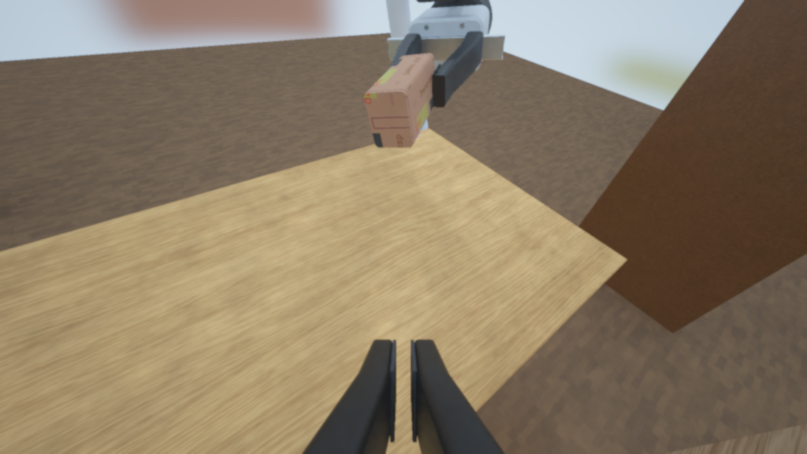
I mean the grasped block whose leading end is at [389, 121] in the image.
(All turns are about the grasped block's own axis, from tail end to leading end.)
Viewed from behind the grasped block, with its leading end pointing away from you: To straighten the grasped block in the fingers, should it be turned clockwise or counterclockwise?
counterclockwise
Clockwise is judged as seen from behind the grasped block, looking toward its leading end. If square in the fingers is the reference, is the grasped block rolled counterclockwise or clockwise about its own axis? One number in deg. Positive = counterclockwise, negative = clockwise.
-4.1
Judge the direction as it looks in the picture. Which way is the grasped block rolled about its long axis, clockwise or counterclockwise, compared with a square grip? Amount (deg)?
counterclockwise, 4.1°
